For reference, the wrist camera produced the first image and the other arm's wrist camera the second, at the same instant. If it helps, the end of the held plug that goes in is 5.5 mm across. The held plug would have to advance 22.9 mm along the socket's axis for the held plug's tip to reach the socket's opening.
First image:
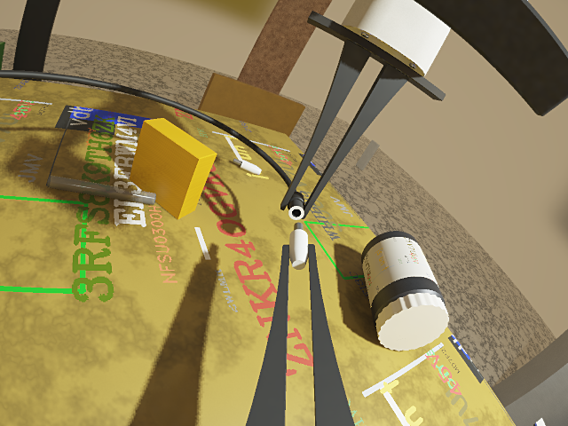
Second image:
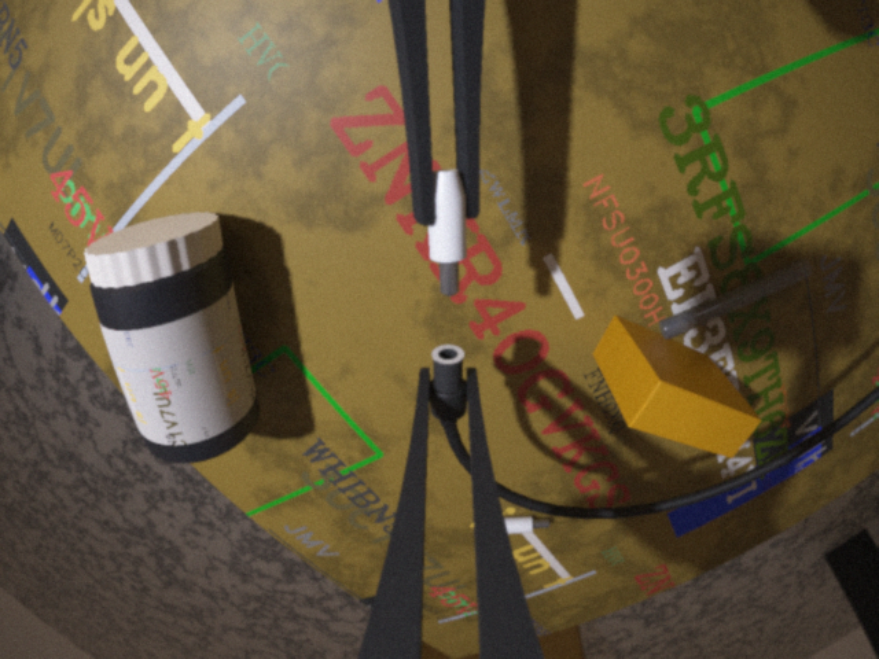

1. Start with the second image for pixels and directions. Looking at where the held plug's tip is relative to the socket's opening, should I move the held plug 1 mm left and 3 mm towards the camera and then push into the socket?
No. That move goes the wrong way. Swing the held plug's back end 2.0 degrees right and 6.5 degrees towards the camera, pivoting on its tip. Move the held plug 1 mm left and 3 mm away from the camera. Then slide it straight in.
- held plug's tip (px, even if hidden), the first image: [298, 225]
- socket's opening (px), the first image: [296, 213]
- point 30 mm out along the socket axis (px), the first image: [297, 235]
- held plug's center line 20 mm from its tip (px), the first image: [298, 246]
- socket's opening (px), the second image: [448, 354]
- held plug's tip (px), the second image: [450, 293]
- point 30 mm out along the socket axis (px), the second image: [447, 267]
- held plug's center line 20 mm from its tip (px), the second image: [447, 224]
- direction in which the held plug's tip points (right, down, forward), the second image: [0.04, 0.88, 0.48]
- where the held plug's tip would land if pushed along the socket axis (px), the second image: [450, 359]
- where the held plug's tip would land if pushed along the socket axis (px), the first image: [297, 209]
